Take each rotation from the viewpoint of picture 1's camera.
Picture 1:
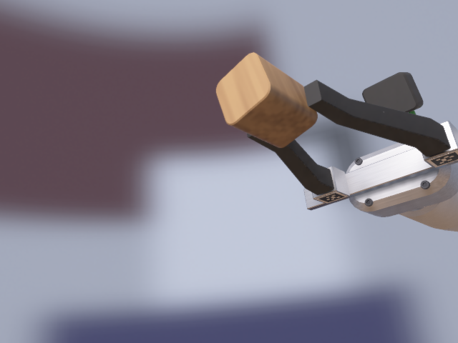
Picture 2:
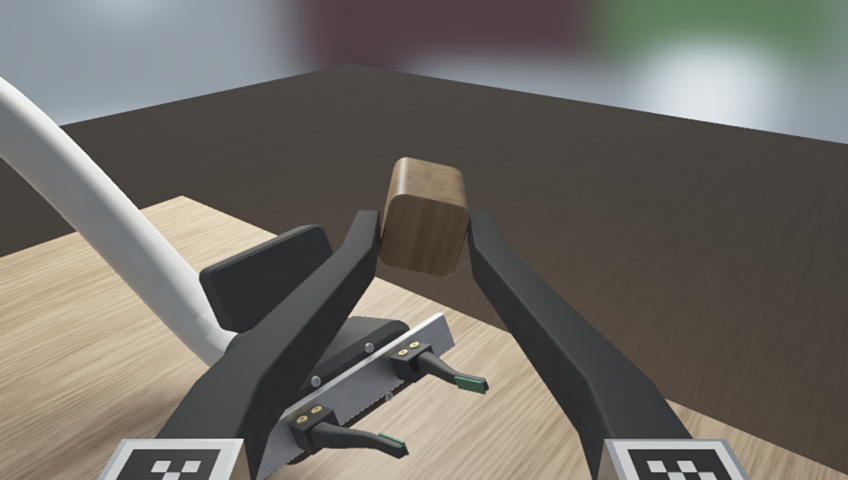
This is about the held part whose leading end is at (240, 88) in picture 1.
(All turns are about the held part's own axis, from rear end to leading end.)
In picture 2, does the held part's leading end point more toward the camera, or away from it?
away

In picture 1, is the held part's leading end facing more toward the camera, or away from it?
toward

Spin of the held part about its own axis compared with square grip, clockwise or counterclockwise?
counterclockwise

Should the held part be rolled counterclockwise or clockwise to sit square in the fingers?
clockwise
